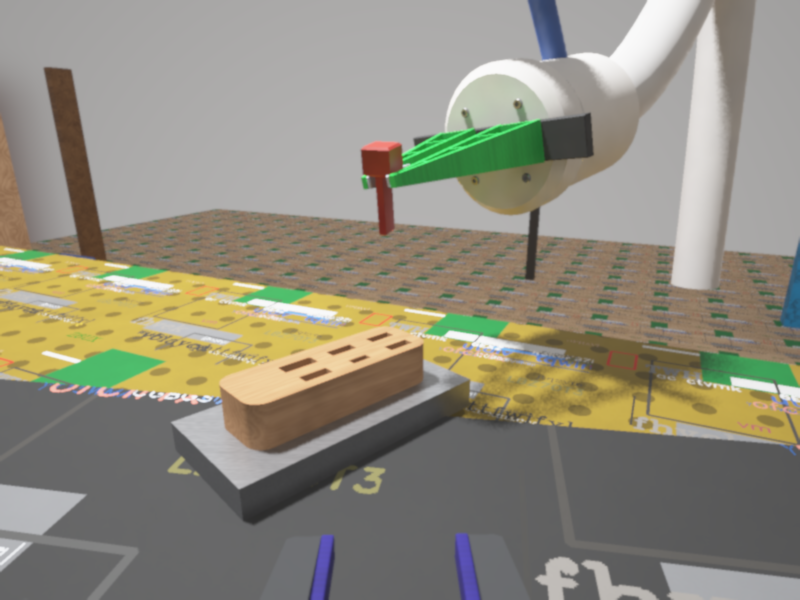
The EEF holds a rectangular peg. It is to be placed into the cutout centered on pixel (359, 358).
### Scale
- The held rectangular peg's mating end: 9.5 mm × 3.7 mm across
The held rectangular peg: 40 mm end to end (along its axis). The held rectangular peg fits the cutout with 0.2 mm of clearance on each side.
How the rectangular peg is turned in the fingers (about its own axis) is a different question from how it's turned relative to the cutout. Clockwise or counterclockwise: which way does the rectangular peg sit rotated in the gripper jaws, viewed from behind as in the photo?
Counterclockwise

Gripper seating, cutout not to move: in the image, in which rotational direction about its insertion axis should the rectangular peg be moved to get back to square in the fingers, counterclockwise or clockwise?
Clockwise

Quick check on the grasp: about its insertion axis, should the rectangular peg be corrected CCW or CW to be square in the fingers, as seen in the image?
CW

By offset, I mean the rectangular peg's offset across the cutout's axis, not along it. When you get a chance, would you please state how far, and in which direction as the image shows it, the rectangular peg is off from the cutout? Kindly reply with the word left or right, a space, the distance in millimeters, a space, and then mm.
right 13.7 mm

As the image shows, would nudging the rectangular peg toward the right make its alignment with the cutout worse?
Yes

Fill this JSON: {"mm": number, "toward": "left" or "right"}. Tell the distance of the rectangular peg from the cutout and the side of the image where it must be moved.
{"mm": 13.7, "toward": "left"}

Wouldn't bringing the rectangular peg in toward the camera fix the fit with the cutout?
Yes

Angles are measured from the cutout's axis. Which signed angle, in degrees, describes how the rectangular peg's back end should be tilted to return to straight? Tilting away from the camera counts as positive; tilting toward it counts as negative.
+9°

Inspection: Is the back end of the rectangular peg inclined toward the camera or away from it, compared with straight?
The back end is inclined 9° toward the camera.

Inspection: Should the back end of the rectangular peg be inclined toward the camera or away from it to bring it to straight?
The back end should be inclined 9° away from the camera.

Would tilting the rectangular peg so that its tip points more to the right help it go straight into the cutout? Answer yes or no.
no

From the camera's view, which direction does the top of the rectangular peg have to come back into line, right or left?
Right

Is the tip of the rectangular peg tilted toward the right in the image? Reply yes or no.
yes

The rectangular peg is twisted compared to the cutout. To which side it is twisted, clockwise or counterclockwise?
Counterclockwise

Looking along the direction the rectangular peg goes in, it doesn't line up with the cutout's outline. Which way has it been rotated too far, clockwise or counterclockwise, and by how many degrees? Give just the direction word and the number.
counterclockwise 23
